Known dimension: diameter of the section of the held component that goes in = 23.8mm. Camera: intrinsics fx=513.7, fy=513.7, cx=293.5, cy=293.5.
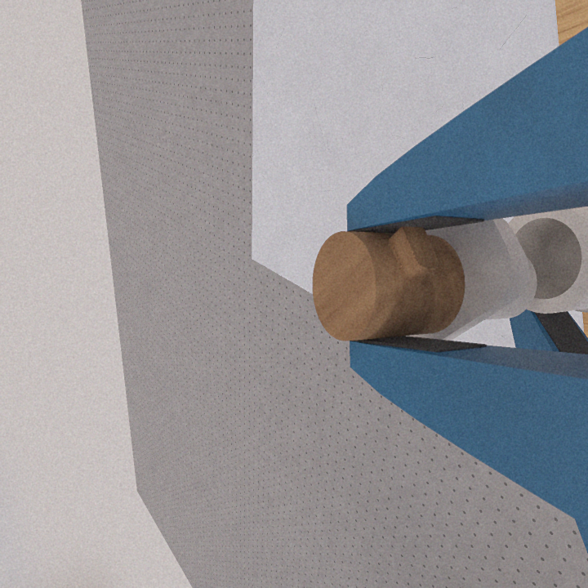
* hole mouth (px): [542, 258]
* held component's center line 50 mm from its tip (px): [390, 285]
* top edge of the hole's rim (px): [540, 218]
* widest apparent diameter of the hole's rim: 81 px
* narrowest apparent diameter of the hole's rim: 73 px
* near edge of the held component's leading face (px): [536, 281]
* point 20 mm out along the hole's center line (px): [499, 260]
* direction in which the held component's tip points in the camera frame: [0.87, -0.03, 0.50]
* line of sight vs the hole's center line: 35°
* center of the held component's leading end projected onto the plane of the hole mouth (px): [512, 282]
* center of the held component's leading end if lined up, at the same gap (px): [536, 259]
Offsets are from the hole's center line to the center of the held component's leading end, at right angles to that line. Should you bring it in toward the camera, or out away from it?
In toward the camera
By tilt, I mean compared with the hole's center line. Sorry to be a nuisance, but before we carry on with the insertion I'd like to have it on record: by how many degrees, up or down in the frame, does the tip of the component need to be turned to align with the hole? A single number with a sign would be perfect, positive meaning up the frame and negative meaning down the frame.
+2°
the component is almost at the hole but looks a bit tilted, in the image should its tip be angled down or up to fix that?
its tip should be angled up.
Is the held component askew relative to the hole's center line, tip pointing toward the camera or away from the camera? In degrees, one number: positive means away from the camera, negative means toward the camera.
+1
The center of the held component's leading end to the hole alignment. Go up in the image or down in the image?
up
